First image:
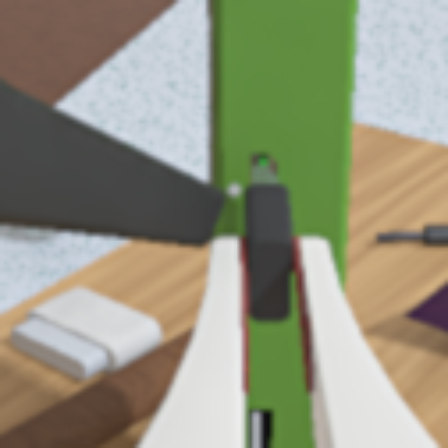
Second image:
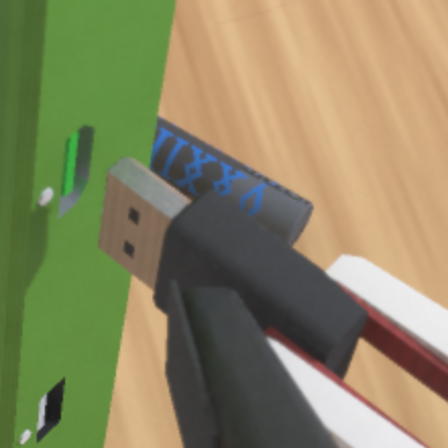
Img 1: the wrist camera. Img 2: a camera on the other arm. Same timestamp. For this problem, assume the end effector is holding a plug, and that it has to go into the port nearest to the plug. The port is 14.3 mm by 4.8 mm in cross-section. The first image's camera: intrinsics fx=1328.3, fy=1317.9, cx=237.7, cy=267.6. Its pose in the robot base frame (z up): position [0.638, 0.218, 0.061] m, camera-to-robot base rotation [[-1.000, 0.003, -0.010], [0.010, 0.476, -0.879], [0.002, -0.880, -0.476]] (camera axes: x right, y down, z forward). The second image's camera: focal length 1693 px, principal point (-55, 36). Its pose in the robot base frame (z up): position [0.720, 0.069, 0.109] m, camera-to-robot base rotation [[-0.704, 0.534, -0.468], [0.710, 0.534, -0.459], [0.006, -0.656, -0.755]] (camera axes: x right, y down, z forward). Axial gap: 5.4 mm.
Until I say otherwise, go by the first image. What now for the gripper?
It's lined up and straight, so guide it straight in.
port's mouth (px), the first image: (263, 189)
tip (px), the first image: (264, 202)
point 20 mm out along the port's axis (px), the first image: (266, 240)
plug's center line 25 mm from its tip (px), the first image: (269, 270)
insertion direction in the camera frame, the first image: [-0.01, -0.48, 0.88]
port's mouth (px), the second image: (76, 168)
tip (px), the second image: (114, 196)
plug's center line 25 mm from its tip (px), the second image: (303, 340)
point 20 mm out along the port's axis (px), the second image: (221, 278)
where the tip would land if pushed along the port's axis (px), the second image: (76, 167)
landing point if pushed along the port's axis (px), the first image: (263, 189)
